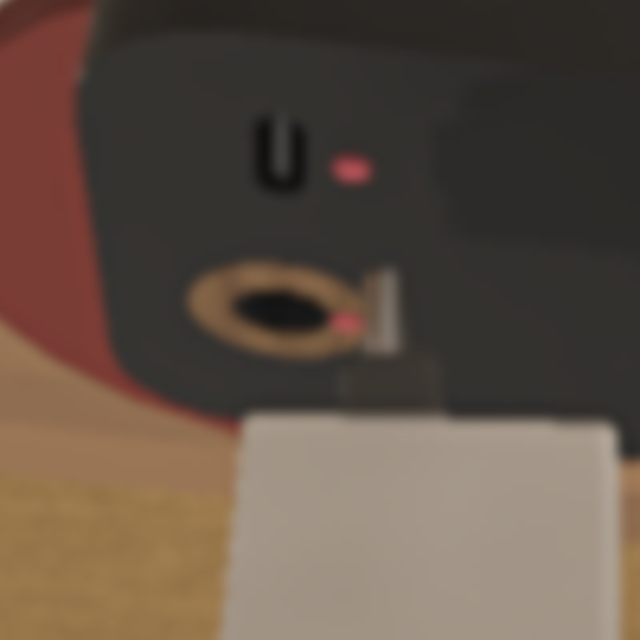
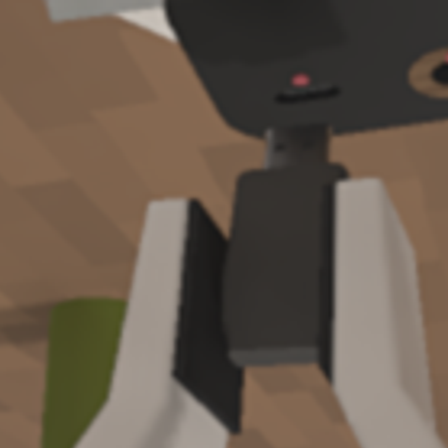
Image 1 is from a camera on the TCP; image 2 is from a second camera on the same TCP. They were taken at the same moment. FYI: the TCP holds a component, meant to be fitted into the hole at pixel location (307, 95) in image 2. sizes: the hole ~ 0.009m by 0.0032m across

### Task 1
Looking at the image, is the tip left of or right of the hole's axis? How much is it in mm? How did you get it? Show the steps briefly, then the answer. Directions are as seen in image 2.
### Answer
Tip at (299, 130), hole at (307, 95)
Gap along the axis ≈ 9.4 mm
Pushed straight in, it lands at (295, 65)
Its miss has a component of 10.0 px left
Scale that way ≈ 7.65 px/mm
Offset = 10.0 / 7.65 = 1.3 mm
Answer: 1.3 mm left

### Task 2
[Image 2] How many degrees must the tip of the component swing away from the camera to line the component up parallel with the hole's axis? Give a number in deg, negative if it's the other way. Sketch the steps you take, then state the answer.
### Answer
If it were straight, the component would be seen about 61° from end-on
It's seen about 53° from end-on
Its tail end leans 61 - 53 = 8° towards the camera, so its tip points away from the camera
Answer: -8

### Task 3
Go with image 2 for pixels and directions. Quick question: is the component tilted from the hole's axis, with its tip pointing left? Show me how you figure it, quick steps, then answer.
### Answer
Tip at (299, 130)
30 mm back along its center line: (277, 355)
If it were straight, that would be at (312, 371)
The difference has a component of 33.0 px left
At about 9.21 px/mm, that's 33.0 / 9.21 = 3.6 mm
Its tail end leans asin(3.6 / 30) = 7° that way, so its tip points right
Answer: no

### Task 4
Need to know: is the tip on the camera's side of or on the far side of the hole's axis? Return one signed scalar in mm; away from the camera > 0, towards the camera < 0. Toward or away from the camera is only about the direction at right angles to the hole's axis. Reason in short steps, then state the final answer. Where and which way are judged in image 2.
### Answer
Image 2: tip at (299, 130), hole at (307, 95)
Image 1: tip at (386, 307), hole at (279, 157)
Let g be the gap along the axis, d the offset away from image 2's camera, and s the offset to the right in image 2
s ≈ -1.3 mm
In image 2 it looks 4.3 mm out along the axis: 0.86 g + 0.51 d = 4.3
In image 1 it looks 7.5 mm across the axis (right is positive): -1.0 d - 0.09 s = 7.5
Solving: g = 9.4 mm, d = -7.4 mm
Answer: -7.4
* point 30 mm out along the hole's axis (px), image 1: (204, 627)
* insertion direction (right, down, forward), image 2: [-0.03, -0.84, 0.54]
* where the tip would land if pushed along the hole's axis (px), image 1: (403, 171)
